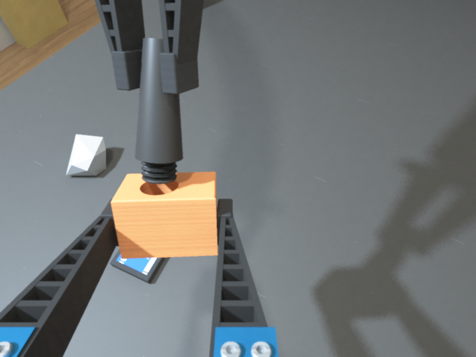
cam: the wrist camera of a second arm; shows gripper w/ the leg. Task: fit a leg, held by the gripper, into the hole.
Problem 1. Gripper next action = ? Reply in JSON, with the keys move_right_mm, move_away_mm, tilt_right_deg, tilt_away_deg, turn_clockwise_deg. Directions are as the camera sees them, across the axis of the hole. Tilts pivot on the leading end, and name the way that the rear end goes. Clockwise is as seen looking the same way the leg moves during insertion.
{"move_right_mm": -0.4, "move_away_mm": -0.5, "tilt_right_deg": -6, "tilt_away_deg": -6, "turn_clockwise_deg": 0}
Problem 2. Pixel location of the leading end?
(159, 178)
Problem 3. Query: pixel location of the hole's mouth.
(159, 186)
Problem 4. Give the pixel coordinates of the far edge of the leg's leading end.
(158, 174)
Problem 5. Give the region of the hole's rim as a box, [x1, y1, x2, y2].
[139, 178, 178, 195]
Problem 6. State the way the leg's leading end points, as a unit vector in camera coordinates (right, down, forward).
[-0.08, 0.95, 0.30]
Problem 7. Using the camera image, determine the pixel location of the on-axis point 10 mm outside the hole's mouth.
(157, 166)
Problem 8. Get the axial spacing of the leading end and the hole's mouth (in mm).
3.5
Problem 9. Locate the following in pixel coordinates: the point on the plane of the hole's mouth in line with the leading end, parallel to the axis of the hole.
(160, 185)
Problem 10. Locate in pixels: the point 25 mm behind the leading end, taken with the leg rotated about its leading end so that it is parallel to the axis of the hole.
(153, 125)
